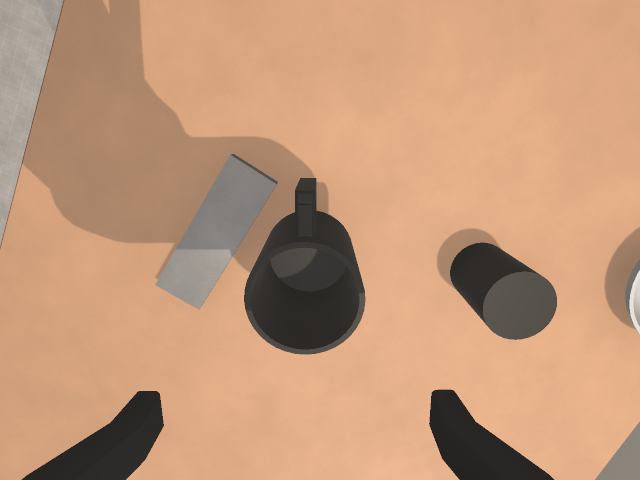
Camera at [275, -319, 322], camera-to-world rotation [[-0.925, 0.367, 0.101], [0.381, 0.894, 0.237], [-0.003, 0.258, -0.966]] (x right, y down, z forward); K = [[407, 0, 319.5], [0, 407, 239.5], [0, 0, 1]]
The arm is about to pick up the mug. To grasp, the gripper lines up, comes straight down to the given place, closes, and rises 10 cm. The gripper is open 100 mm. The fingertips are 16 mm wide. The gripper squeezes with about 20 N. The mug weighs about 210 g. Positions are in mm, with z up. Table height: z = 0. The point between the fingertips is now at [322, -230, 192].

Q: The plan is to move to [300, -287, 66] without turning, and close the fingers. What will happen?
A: It's held firmly, and lifts cleanly.

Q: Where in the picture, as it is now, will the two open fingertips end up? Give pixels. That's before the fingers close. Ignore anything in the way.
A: [225, 195] and [383, 194]
